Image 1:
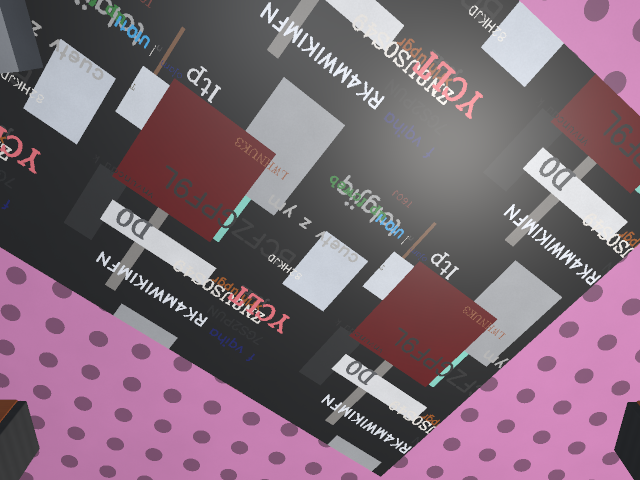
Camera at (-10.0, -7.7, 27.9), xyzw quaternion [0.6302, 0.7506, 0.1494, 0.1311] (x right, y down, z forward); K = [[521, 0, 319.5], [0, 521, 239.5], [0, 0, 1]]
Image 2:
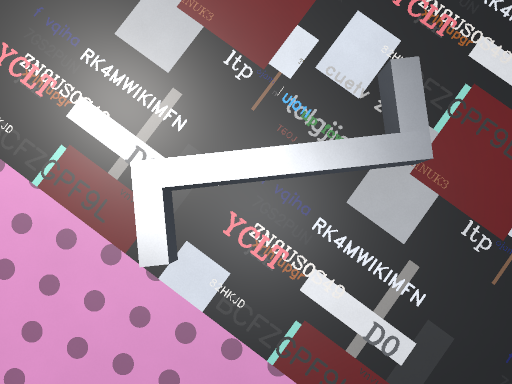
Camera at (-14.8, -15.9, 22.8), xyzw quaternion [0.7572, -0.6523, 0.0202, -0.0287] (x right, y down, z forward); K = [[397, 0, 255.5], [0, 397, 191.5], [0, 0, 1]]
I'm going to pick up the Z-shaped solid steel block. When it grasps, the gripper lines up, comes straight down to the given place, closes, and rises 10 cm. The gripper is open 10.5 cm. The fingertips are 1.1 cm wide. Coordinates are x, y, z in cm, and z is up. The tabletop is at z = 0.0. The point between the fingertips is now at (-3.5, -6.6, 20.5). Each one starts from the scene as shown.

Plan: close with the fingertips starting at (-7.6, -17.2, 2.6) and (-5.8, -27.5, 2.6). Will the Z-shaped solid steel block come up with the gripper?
No

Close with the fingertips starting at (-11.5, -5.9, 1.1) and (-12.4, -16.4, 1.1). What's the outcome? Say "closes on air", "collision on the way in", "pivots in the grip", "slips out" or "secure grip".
collision on the way in

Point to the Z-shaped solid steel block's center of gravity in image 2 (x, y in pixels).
(280, 163)
